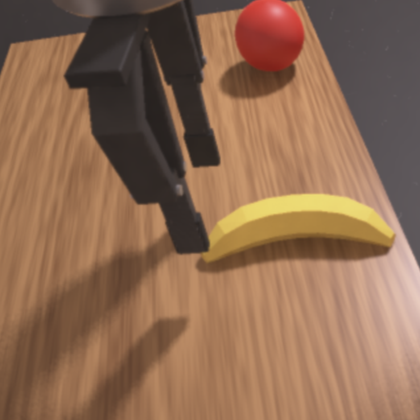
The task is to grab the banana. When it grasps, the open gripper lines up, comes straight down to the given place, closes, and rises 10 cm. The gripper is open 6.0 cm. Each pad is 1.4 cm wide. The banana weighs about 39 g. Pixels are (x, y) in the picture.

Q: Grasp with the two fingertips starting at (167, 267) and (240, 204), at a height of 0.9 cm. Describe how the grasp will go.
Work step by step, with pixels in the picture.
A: Way in: clear.
The fingers overlap it by 0.9 cm from their tips.
They meet a corner or a slope.
That's too steep for friction to hold.
Answer: It slips out as the fingers close.
